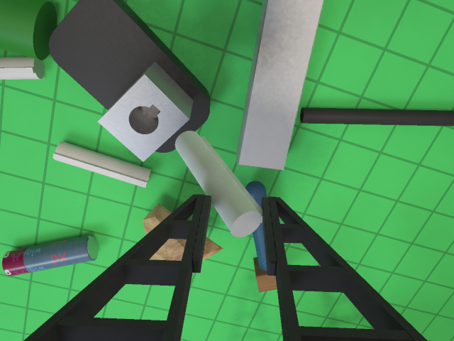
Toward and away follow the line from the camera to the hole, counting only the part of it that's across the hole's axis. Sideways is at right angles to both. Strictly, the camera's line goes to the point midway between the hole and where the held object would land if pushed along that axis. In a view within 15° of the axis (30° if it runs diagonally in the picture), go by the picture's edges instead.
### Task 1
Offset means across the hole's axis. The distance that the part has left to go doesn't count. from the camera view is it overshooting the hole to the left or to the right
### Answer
to the right

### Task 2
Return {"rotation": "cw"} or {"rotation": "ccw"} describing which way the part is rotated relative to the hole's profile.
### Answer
{"rotation": "cw"}

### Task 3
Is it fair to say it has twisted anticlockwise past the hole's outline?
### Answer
No

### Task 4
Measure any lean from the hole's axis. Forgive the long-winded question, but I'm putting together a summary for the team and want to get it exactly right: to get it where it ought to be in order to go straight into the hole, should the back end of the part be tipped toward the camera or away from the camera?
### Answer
Toward

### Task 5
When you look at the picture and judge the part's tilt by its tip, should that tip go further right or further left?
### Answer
The tip should go further right.

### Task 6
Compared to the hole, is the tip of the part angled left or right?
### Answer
Left.

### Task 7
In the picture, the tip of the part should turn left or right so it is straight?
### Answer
right
